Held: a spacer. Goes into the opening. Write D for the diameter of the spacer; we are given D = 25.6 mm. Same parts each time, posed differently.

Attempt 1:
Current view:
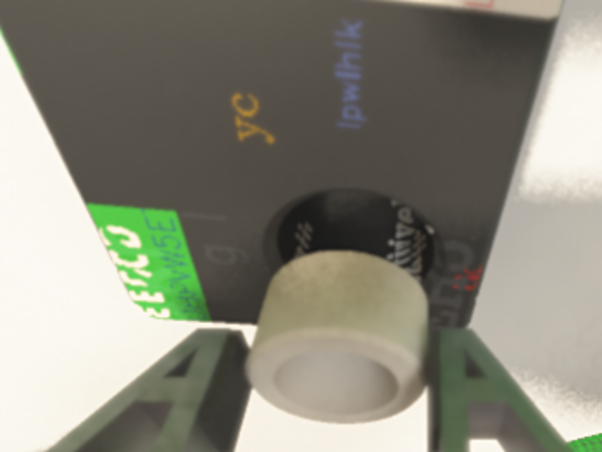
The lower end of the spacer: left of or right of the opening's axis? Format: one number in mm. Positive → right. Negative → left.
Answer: 0

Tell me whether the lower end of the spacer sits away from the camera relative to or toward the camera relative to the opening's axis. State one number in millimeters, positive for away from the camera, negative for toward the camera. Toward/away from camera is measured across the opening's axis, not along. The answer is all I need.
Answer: 0

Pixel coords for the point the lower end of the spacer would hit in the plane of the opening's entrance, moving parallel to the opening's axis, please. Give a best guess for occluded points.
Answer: (355, 260)

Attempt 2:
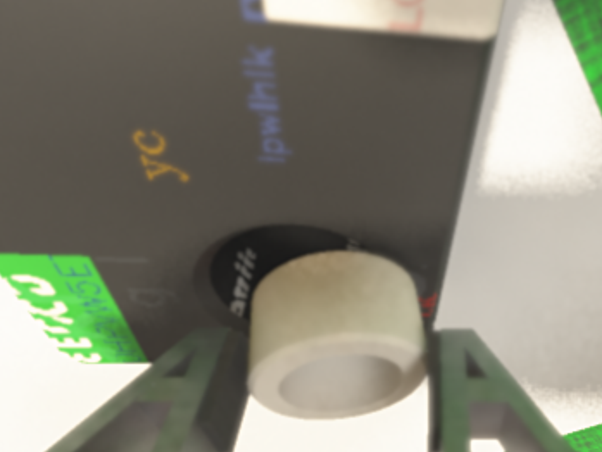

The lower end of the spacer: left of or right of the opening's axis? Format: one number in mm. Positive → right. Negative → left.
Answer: 6

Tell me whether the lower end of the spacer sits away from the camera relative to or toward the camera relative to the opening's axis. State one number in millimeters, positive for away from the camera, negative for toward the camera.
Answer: -2

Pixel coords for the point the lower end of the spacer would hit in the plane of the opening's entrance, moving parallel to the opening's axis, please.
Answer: (338, 292)
